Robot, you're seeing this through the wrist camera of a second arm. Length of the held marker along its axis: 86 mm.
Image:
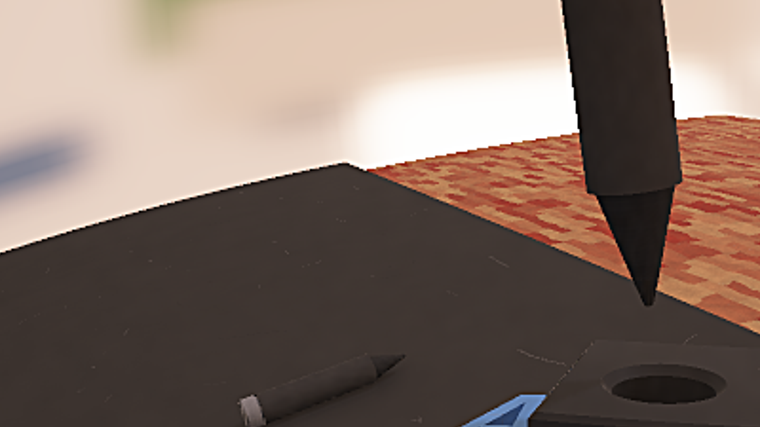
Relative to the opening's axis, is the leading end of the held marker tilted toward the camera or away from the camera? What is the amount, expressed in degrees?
away, 8 degrees

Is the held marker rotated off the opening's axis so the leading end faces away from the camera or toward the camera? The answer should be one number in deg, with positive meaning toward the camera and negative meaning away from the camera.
-8

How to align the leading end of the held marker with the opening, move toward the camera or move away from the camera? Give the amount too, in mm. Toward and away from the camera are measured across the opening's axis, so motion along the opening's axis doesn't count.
toward, 6 mm

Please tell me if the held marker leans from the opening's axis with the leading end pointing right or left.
right

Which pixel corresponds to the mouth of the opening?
[664, 382]

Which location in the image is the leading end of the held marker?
[648, 304]

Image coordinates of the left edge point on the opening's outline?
[611, 380]

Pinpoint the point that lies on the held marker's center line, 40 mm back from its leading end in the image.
[617, 45]

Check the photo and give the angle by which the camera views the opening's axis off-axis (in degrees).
72 degrees

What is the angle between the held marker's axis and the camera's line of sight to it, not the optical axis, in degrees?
71 degrees

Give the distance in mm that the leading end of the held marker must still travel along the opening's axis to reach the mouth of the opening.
11 mm

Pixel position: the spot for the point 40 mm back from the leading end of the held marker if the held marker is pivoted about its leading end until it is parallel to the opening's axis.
[652, 47]

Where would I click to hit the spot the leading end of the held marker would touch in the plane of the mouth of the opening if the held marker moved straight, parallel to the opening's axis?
[647, 370]
